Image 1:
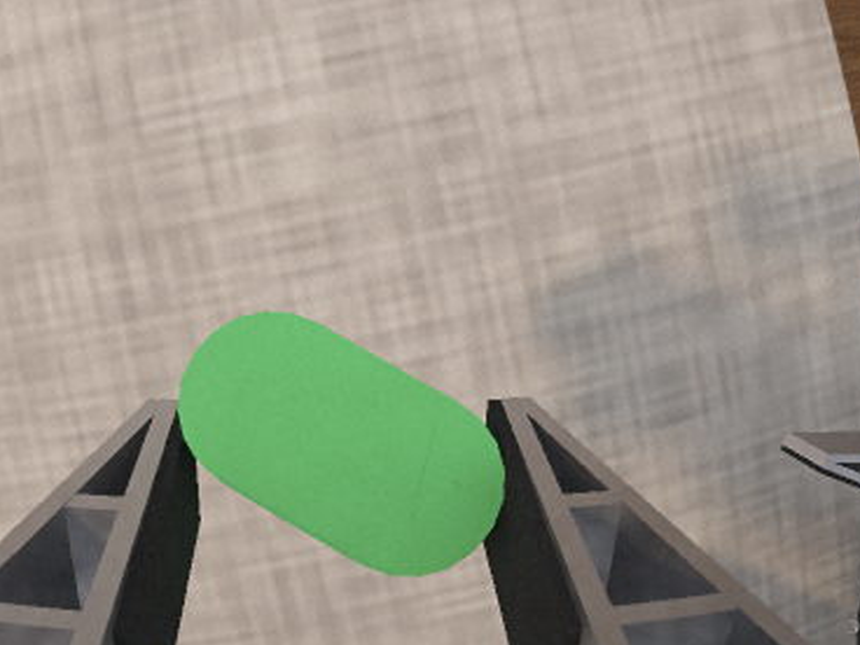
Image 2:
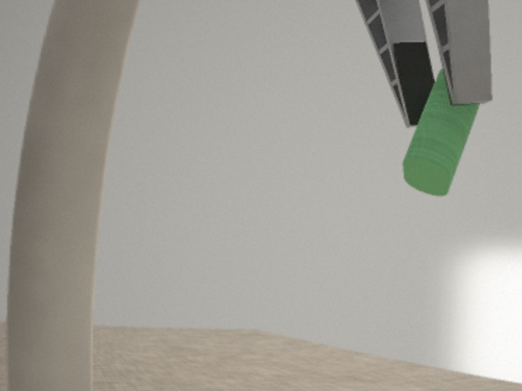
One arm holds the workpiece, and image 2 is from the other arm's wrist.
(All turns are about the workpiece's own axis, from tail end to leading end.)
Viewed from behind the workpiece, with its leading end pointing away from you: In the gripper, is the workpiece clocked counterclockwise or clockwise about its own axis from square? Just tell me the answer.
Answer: Clockwise
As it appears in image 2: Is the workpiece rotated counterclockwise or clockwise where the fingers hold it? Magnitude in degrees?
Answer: 31 deg counterclockwise
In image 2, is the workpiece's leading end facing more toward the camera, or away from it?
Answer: Toward
